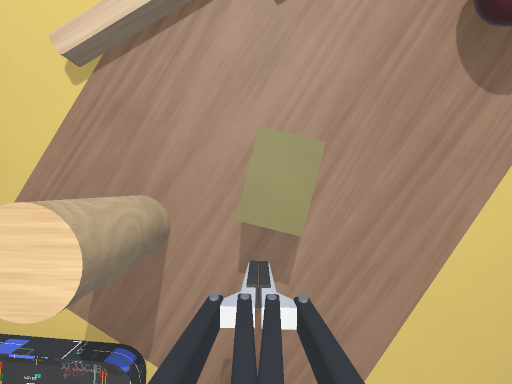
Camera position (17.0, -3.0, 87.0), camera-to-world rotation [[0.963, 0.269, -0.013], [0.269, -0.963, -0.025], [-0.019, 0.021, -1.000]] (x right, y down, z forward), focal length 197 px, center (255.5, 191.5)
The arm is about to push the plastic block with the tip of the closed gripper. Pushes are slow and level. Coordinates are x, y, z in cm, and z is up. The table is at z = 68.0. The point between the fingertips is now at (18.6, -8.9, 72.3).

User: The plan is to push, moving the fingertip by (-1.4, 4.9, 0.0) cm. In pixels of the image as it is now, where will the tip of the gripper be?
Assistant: (257, 201)

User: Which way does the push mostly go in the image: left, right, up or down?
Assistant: up

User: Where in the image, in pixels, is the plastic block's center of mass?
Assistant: (277, 182)

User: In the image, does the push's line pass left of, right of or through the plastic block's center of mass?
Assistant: Left of it

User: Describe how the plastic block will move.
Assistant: It slides, and turns clockwise by about 10° (seen from above).

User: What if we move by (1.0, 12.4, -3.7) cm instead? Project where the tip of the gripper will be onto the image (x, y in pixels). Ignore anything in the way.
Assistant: (306, 127)

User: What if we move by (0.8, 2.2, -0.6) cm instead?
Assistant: (276, 241)

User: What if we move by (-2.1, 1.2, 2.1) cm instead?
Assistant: (231, 255)

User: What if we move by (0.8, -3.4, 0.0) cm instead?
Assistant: (256, 314)
